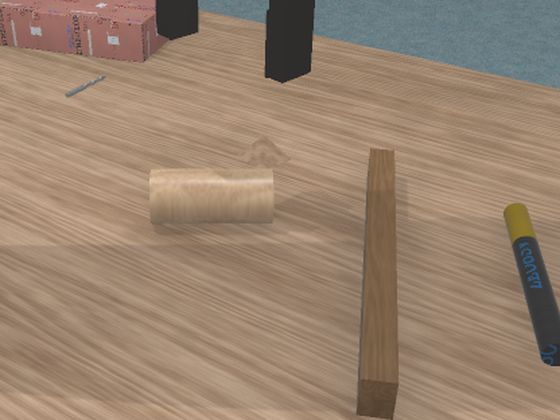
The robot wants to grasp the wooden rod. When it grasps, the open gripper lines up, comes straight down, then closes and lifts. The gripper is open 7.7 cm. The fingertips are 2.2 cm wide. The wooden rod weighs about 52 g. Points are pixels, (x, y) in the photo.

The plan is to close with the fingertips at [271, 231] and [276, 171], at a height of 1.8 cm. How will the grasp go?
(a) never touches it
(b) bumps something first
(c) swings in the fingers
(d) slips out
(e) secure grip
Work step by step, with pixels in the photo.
Way in: clear.
The fingers overlap it by 1.9 cm from their tips.
Width at the pads: 3.6 cm
Once gripped, the pads press on it head-on.
Weight: about 52 g
Center of mass: [212, 196], 3.8 cm horizontally from the middle of where it's gripped
The pads can hold that.
Answer: e
